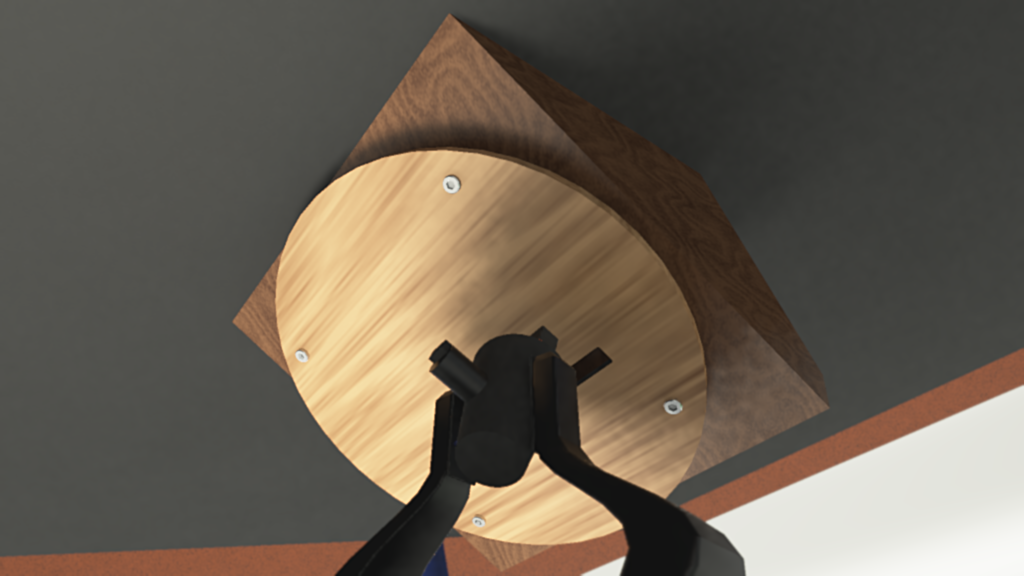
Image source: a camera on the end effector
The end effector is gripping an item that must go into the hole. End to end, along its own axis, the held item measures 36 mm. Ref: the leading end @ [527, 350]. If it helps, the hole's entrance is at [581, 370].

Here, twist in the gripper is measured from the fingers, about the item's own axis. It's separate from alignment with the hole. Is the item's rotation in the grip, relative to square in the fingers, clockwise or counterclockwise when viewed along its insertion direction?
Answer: Counterclockwise

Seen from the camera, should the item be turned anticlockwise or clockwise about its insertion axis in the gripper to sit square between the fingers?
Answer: Clockwise

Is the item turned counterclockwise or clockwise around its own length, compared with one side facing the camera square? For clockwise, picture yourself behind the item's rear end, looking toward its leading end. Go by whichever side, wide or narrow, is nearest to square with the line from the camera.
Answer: Clockwise

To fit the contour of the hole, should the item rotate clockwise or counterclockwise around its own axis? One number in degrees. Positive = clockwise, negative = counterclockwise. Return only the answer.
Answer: 0

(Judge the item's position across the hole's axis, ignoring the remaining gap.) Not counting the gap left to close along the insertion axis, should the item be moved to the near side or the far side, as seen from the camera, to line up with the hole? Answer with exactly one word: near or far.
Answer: far

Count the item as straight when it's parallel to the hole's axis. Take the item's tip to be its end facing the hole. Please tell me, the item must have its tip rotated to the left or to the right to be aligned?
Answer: To the right.

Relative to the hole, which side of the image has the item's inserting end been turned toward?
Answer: Left

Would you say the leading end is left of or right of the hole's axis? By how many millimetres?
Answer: Left, 14.1 mm

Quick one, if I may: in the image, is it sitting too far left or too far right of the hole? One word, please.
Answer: left

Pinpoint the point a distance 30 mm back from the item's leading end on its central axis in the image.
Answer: [498, 436]

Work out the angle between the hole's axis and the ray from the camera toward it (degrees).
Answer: 36°

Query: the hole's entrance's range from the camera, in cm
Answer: 15.4 cm

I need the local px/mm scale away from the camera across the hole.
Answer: 3.2

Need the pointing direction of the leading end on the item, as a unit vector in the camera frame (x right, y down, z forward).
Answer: [0.21, -0.46, 0.86]

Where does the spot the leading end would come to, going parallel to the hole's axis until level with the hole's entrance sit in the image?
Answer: [541, 326]

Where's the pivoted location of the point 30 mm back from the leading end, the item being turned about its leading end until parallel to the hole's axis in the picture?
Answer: [480, 432]
